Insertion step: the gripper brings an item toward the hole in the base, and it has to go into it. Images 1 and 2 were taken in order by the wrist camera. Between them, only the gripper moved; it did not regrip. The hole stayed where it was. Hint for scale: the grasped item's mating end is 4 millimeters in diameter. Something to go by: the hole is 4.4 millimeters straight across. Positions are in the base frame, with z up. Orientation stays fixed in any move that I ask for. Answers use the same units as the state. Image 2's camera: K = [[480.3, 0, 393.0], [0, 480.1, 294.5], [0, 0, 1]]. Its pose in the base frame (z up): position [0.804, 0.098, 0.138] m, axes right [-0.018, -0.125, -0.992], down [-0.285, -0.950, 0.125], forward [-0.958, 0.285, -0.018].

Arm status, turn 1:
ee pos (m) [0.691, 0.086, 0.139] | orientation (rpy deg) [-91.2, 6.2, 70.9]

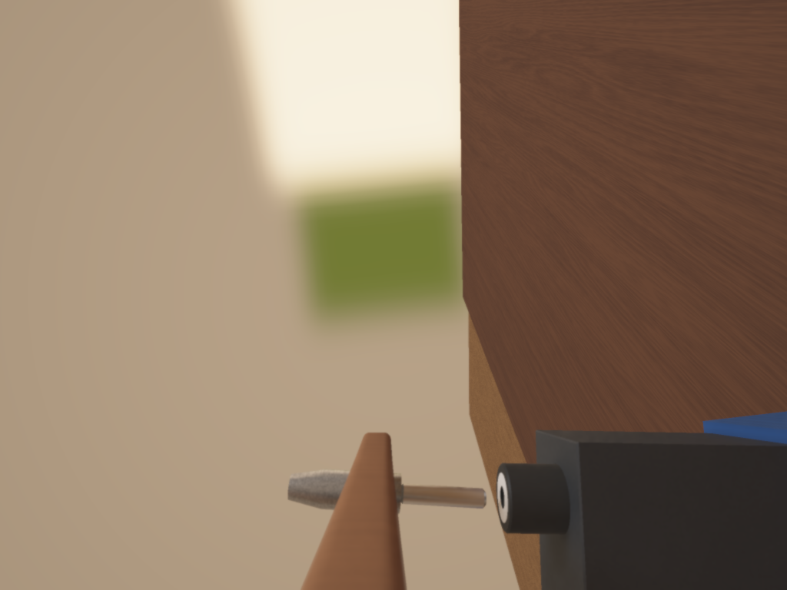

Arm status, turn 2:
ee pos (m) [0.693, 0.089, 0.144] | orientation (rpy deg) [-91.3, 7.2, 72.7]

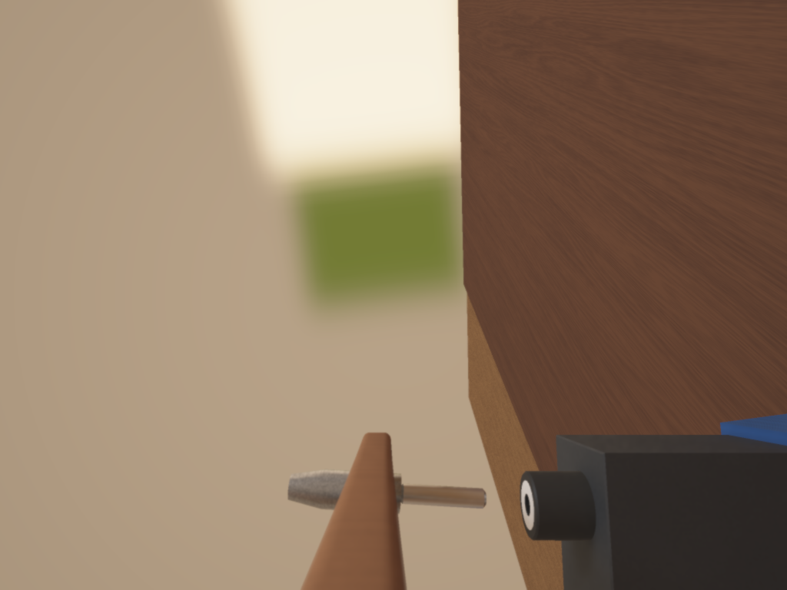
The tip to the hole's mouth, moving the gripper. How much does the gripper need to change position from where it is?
[0.000, -0.002, -0.009]
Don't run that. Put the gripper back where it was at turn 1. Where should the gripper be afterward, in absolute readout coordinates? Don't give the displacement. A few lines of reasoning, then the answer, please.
Now at [0.693, 0.089, 0.144]
Move by [-0.002, -0.003, -0.005]
x: 0.693 - 0.002 = 0.691
y: 0.089 - 0.003 = 0.086
z: 0.144 - 0.005 = 0.139
=> [0.691, 0.086, 0.139]
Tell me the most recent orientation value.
[-91.3, 7.2, 72.7]
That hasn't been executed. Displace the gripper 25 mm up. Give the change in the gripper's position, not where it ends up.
[0.000, 0.000, 0.025]
